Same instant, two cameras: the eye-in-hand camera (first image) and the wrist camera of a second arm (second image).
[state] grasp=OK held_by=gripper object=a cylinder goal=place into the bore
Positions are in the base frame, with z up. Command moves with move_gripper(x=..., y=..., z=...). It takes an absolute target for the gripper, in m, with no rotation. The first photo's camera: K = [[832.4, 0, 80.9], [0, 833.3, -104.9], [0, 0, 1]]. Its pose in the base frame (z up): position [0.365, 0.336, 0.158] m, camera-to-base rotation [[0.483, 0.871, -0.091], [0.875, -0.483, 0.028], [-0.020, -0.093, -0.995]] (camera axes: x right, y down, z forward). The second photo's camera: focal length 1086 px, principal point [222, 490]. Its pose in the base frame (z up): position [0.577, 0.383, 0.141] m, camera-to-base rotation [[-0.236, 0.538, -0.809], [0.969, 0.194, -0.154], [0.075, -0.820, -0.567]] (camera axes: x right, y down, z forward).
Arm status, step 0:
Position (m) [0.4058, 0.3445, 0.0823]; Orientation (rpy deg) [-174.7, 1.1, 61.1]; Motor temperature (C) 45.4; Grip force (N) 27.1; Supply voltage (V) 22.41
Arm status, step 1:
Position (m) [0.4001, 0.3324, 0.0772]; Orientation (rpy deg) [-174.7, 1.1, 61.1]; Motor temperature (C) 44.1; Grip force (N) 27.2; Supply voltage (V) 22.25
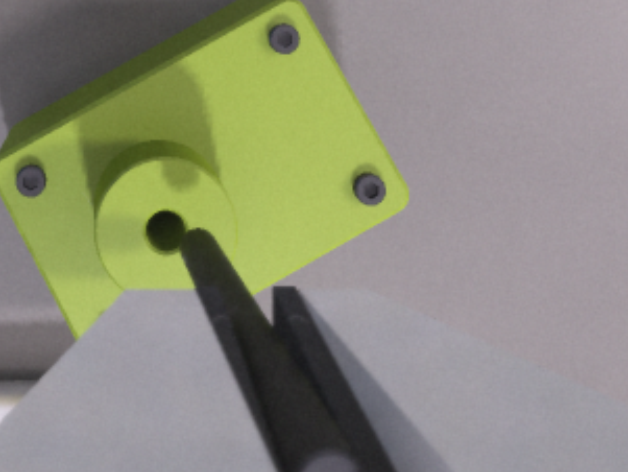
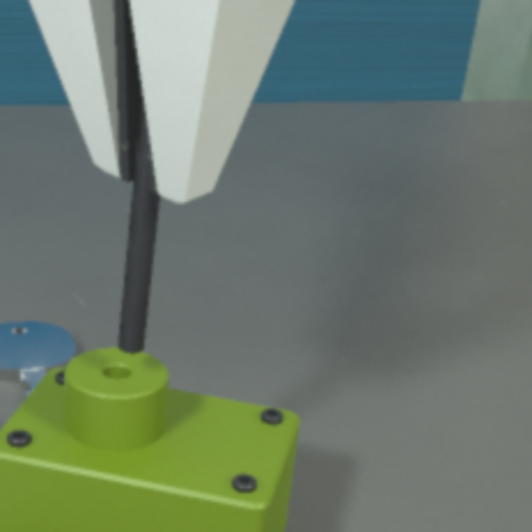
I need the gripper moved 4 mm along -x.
move_gripper(x=0.3961, y=0.3324, z=0.0772)

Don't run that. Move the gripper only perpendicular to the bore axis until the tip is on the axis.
move_gripper(x=0.3983, y=0.3292, z=0.0772)
